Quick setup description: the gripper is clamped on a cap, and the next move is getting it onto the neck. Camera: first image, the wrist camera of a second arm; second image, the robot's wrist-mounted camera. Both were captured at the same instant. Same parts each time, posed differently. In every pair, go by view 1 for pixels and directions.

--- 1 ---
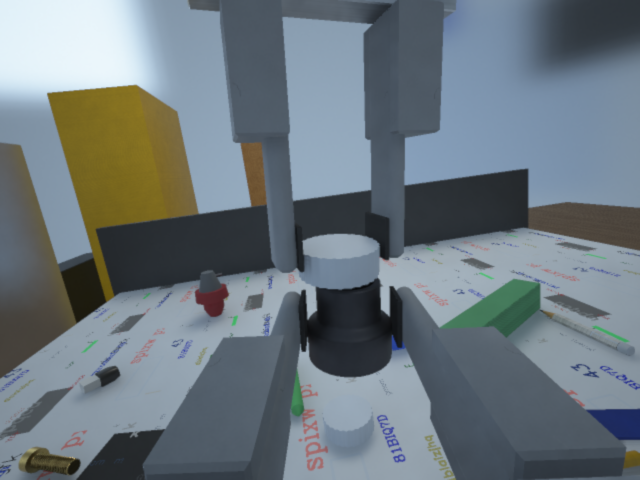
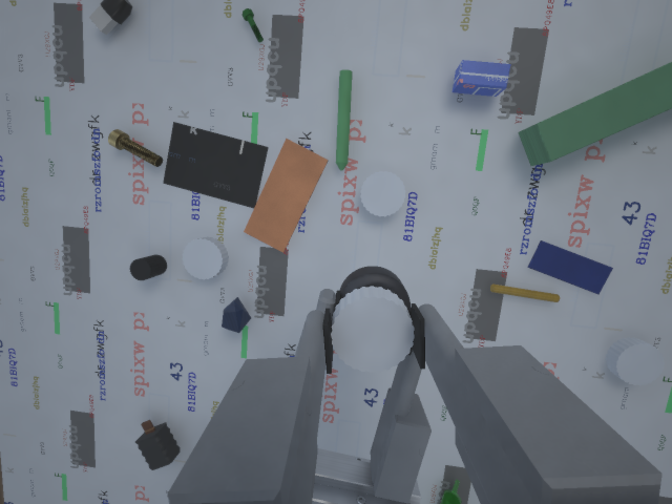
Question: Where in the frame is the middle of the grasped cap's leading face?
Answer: [338, 271]
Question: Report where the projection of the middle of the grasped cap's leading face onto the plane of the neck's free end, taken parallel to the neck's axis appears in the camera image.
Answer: [339, 280]

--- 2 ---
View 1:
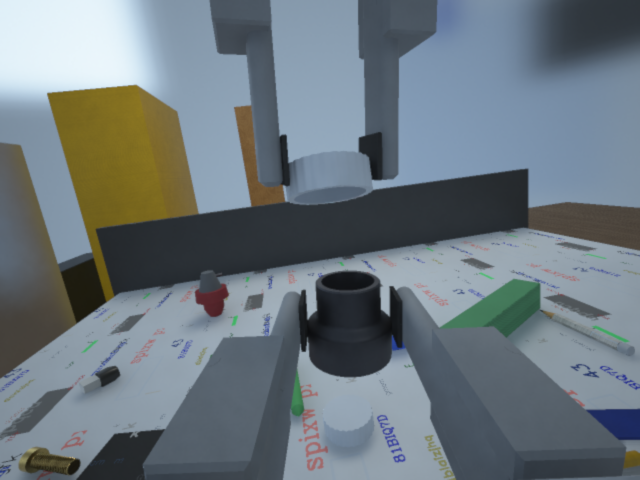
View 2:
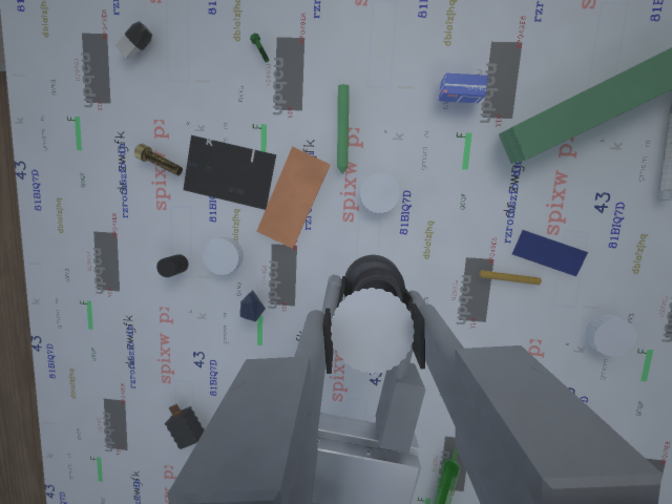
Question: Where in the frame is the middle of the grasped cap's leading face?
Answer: [330, 195]
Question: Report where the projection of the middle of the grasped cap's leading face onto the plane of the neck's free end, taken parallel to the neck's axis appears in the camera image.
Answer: [333, 282]

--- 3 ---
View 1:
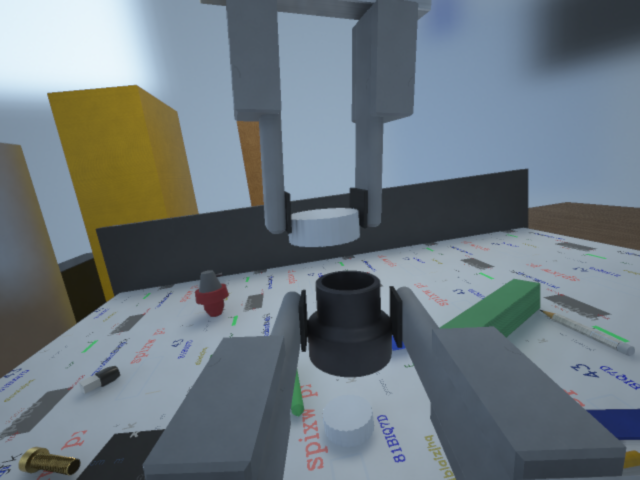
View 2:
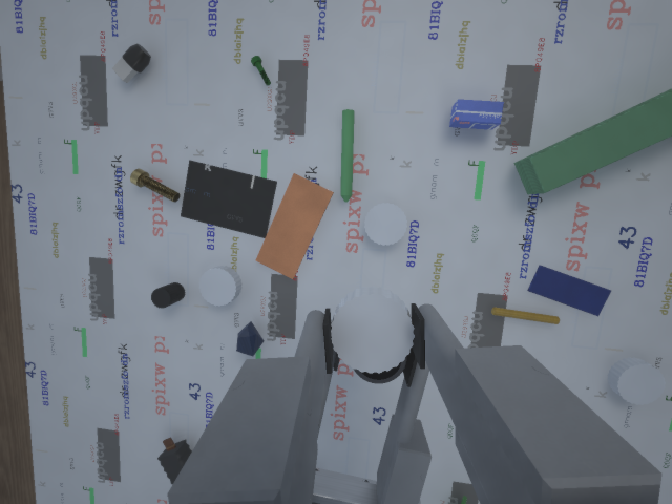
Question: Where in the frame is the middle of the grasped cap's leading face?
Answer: [324, 238]
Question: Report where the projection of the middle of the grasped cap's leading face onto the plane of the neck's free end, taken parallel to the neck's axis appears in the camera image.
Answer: [325, 265]

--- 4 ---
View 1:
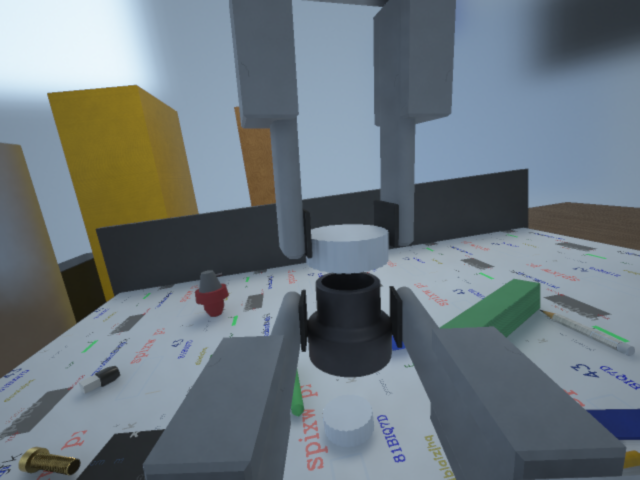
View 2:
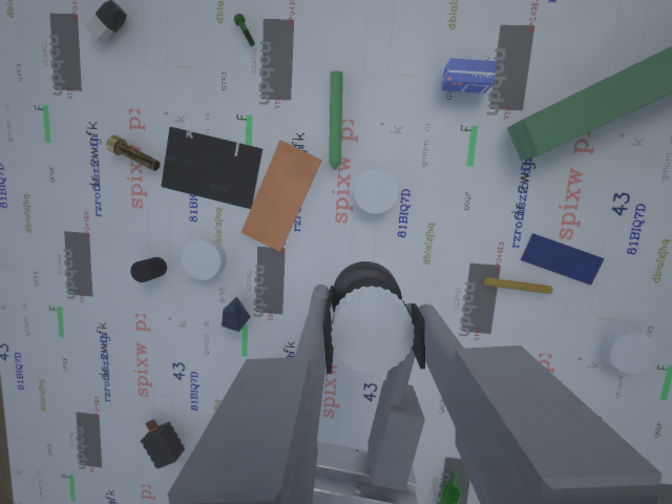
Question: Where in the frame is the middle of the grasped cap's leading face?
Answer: [347, 260]
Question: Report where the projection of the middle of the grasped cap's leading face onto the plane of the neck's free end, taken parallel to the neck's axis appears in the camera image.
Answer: [347, 280]
